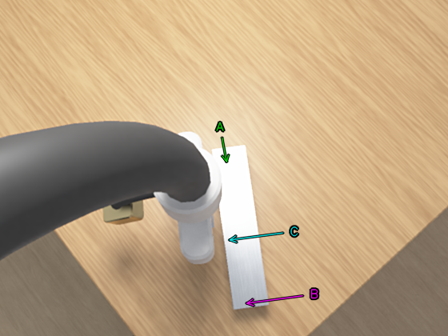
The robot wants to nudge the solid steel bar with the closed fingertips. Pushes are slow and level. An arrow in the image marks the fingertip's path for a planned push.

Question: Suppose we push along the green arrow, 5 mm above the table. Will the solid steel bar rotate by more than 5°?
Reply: No.

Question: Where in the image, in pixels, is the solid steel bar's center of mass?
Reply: (239, 225)

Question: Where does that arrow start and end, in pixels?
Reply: From (222, 137) to (226, 161)
